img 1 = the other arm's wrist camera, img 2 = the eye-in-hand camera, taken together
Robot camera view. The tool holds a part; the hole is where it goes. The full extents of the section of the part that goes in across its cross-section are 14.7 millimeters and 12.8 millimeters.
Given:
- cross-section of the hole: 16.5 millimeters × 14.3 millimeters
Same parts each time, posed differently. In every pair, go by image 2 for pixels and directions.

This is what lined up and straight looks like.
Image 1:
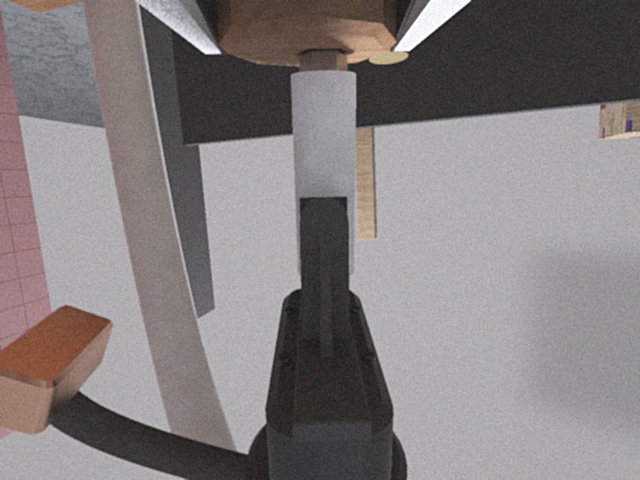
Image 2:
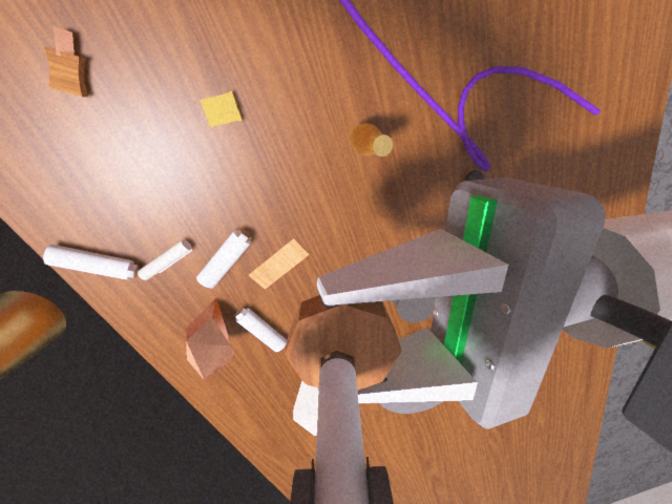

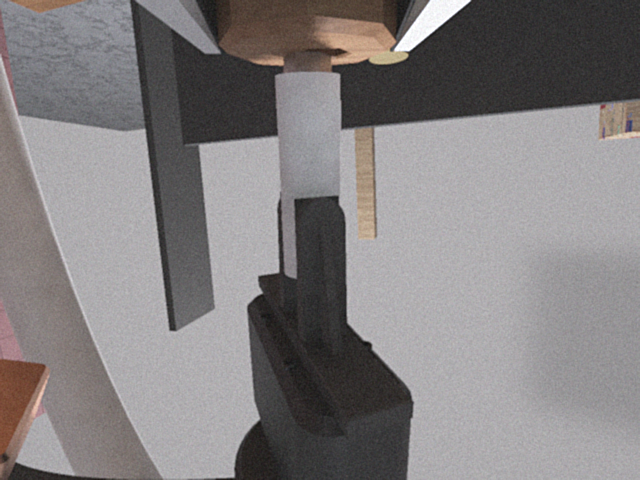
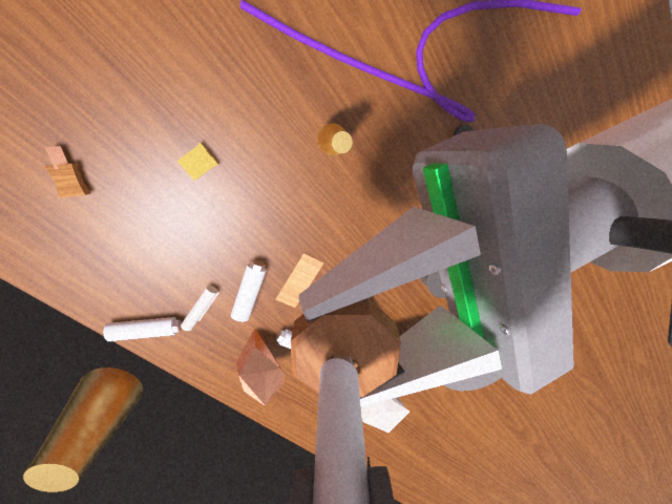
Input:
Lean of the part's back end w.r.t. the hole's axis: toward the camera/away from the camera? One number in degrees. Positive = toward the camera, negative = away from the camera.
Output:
0

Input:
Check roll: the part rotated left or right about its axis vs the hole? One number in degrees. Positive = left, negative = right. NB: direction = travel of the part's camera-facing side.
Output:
-1

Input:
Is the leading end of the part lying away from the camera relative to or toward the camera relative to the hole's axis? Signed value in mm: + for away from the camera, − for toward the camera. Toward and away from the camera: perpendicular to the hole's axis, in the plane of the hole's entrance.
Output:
-4.6

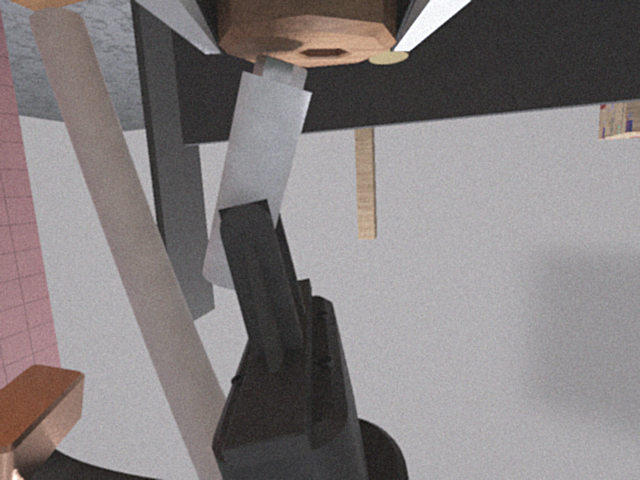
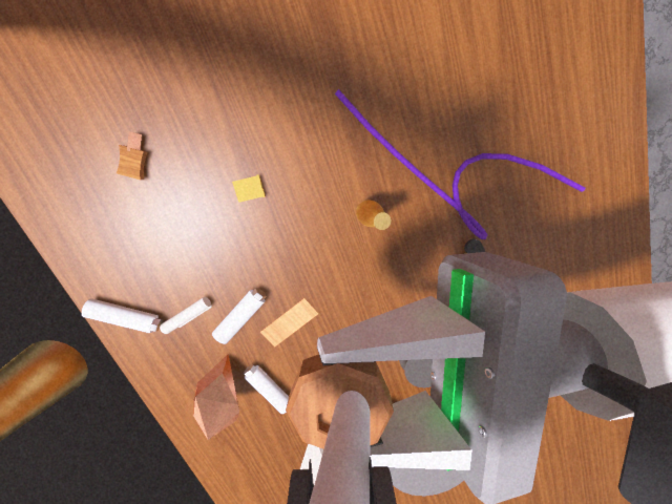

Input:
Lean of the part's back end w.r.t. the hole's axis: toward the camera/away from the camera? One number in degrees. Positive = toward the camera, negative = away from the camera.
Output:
17

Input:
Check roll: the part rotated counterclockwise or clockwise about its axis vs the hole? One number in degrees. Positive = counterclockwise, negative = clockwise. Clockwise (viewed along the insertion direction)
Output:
0

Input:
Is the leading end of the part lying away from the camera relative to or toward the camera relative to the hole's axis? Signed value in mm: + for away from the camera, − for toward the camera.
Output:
-12.1

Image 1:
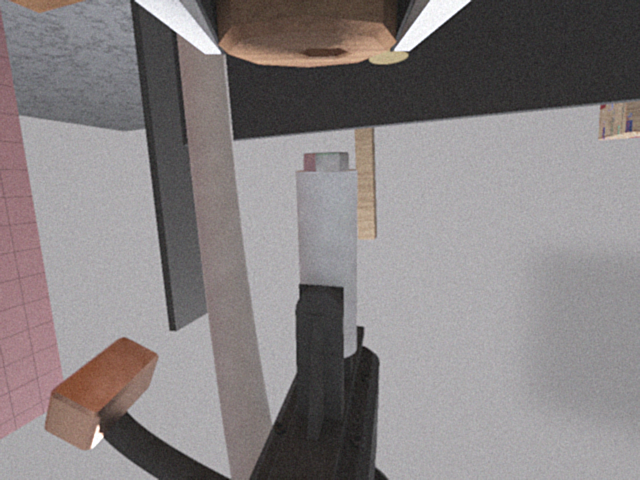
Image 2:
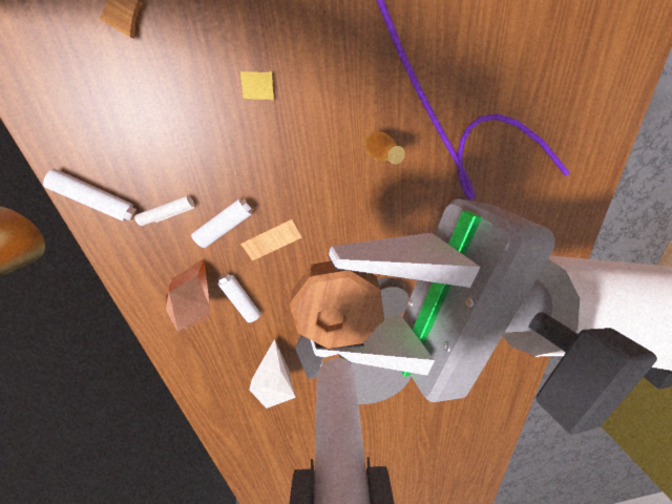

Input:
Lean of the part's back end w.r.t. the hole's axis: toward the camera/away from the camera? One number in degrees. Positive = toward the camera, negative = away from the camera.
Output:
-1

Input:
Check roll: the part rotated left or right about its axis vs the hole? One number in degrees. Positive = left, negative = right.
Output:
-1

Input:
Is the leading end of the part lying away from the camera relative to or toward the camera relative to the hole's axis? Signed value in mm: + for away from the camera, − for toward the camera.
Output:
0.9

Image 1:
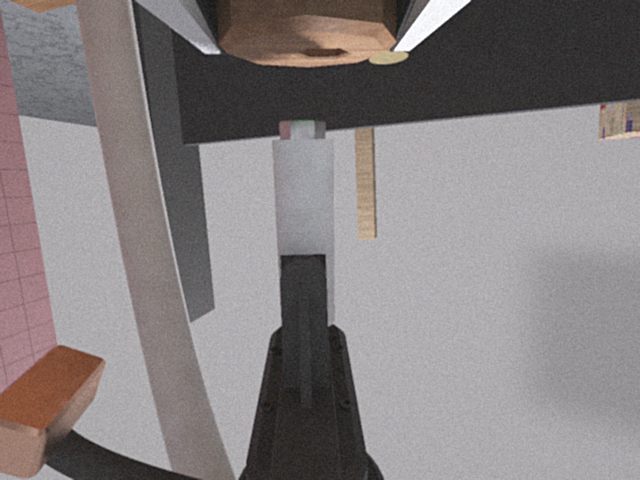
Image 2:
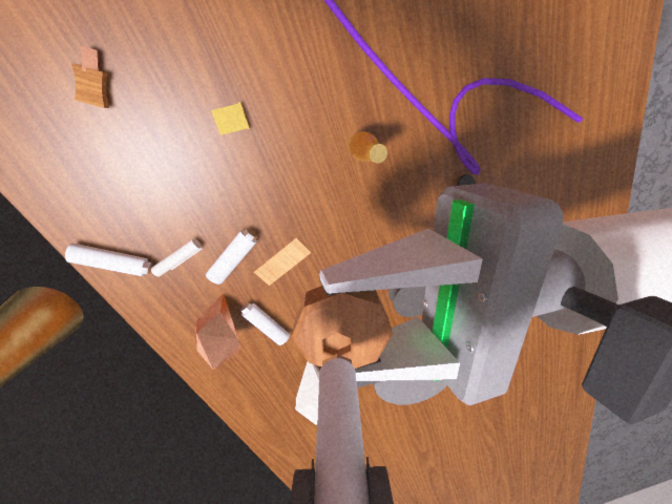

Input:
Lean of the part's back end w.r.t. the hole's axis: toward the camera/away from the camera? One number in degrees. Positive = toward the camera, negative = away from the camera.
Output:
0

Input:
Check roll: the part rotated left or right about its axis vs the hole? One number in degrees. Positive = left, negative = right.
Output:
0

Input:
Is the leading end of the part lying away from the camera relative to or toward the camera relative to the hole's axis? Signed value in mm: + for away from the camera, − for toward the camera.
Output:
-6.9

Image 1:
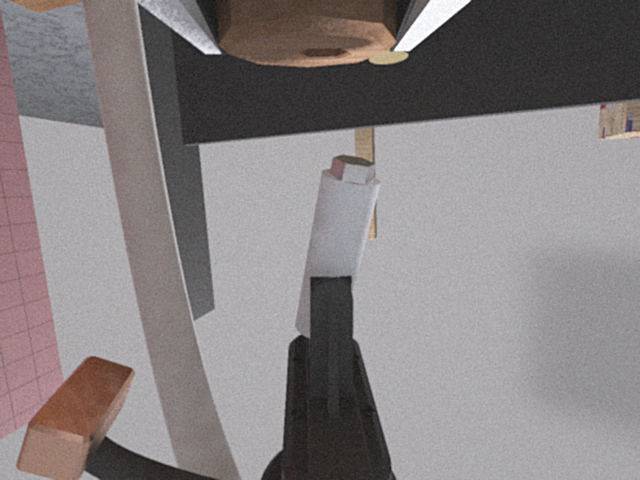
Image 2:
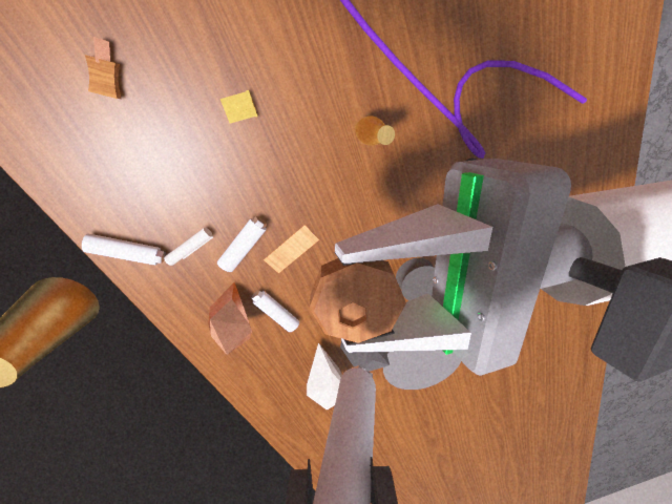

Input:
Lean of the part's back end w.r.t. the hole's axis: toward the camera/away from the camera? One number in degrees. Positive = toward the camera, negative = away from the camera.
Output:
11

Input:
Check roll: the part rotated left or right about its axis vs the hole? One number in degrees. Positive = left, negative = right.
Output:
-1

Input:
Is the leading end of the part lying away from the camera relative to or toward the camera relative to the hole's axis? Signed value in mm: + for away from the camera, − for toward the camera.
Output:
9.9
